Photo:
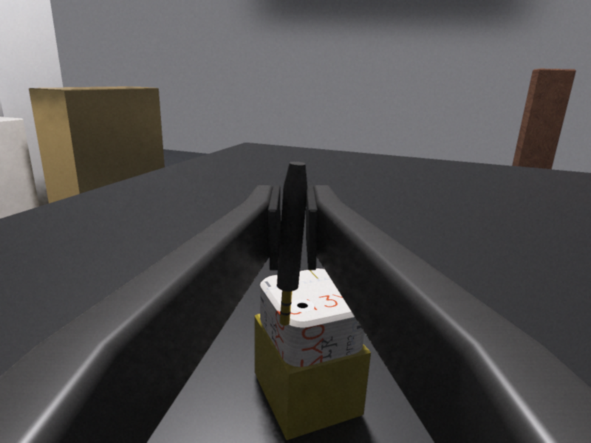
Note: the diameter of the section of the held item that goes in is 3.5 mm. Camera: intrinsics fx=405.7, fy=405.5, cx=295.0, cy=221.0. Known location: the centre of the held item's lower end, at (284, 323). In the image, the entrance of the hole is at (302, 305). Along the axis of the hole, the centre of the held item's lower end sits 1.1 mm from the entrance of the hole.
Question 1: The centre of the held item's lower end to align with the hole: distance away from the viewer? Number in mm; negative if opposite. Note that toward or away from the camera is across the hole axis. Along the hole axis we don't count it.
+13.4
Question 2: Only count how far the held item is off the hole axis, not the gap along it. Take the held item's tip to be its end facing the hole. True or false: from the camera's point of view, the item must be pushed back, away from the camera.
True
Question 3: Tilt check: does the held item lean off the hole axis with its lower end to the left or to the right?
left
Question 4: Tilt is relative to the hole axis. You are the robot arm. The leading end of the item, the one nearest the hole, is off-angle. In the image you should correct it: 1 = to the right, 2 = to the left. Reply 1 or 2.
1
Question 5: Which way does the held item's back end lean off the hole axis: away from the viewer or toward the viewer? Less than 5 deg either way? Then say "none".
none
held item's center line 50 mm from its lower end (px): (296, 175)
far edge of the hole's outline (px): (302, 302)
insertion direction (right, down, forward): [-0.03, 0.94, 0.34]
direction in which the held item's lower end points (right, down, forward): [-0.08, 0.94, 0.33]
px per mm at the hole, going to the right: 2.8
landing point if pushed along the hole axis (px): (284, 326)
